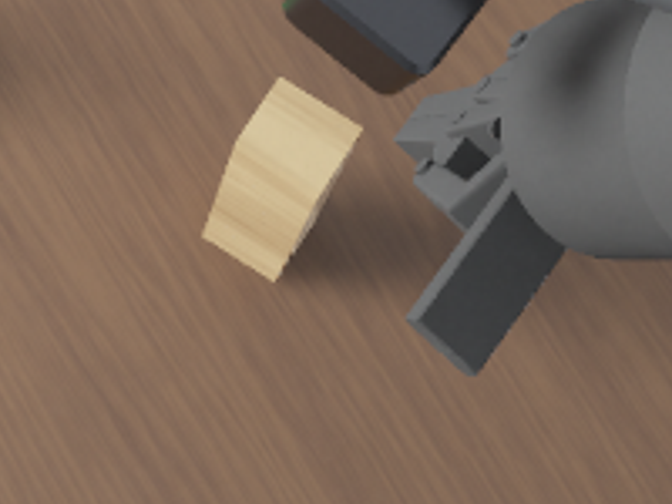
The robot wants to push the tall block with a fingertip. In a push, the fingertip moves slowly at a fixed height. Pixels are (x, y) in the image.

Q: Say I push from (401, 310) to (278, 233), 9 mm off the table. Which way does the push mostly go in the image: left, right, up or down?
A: left

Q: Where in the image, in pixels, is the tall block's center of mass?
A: (277, 186)

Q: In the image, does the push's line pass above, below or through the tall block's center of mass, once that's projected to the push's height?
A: Through it

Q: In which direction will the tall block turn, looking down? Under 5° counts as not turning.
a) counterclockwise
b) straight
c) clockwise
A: b
